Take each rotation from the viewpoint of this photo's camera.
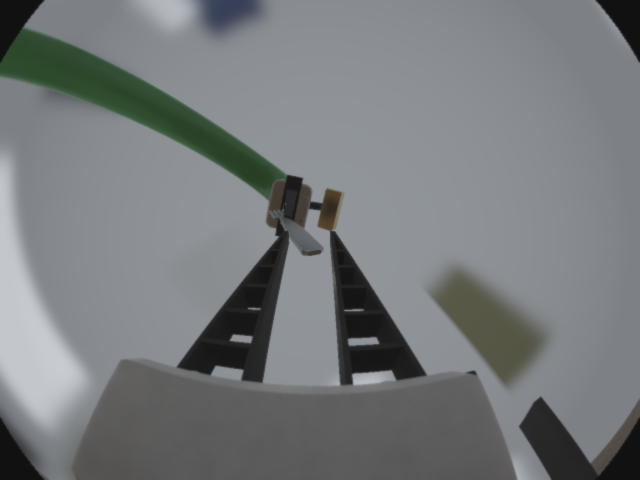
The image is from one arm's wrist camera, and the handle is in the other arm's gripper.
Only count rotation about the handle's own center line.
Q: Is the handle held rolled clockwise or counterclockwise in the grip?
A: Counterclockwise
